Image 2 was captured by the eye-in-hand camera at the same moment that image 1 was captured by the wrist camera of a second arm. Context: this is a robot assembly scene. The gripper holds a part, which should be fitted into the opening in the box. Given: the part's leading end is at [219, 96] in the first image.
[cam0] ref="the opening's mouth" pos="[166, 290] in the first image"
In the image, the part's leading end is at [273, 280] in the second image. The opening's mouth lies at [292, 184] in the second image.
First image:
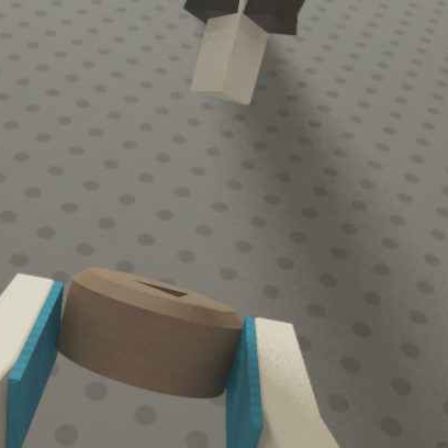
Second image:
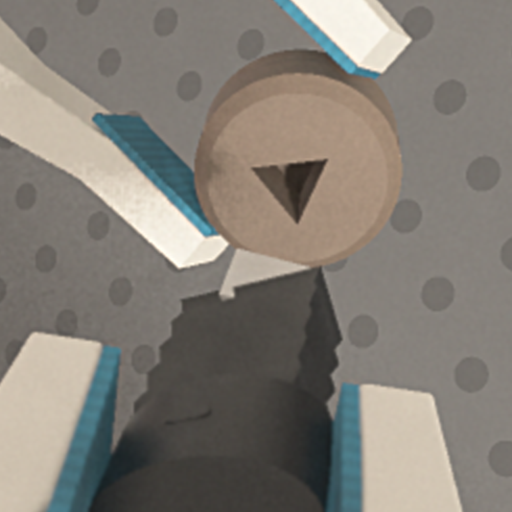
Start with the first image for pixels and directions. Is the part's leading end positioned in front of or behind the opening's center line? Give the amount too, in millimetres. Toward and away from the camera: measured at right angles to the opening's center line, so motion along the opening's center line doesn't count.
In front, 2.1 mm
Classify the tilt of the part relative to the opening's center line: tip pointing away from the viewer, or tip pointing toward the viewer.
Away
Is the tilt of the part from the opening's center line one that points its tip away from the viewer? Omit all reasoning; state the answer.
Yes
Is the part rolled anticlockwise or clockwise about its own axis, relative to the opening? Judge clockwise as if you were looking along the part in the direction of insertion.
Clockwise
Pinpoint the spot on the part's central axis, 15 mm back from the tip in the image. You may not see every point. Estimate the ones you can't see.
[241, 13]
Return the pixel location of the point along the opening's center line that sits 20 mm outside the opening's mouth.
[194, 192]
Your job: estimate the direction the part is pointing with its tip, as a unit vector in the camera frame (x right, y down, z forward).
[-0.24, 0.95, 0.21]
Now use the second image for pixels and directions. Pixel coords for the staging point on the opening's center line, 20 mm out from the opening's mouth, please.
[287, 235]
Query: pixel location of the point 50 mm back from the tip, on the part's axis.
[218, 466]
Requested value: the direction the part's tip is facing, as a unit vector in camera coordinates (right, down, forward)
[0.15, -0.45, 0.88]
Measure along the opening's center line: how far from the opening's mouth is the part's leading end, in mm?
38.4 mm
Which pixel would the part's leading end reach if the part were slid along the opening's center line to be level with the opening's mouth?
[284, 174]
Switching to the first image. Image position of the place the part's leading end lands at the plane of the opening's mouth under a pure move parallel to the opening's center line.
[163, 290]
